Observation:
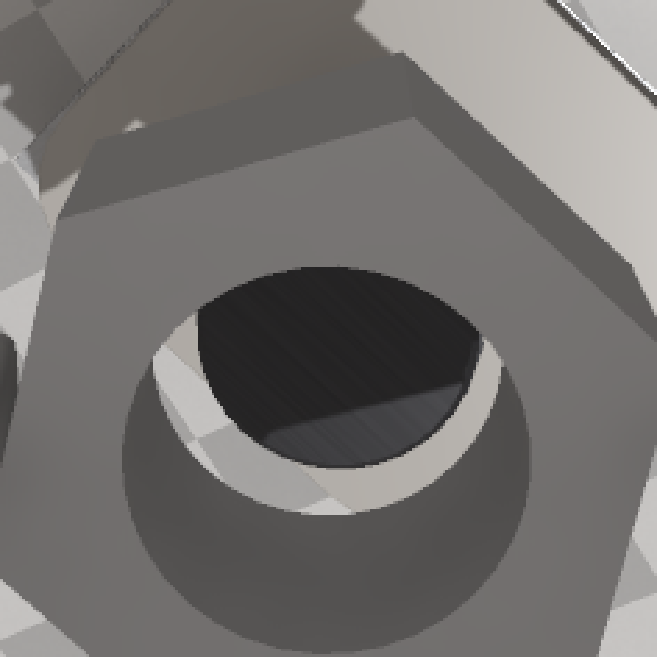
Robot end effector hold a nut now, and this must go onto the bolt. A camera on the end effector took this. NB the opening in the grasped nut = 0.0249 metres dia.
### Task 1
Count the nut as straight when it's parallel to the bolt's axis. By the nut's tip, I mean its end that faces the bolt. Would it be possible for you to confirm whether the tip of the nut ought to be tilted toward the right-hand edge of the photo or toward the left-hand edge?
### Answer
It ought to be tilted toward the right-hand edge.
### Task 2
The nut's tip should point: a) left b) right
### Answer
b
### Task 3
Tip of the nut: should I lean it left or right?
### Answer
Right.
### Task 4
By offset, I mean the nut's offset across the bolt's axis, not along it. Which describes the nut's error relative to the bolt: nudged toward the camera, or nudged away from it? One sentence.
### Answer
It's nudged toward the camera.
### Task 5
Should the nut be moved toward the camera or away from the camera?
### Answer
away from the camera
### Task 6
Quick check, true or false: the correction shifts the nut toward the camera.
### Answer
False
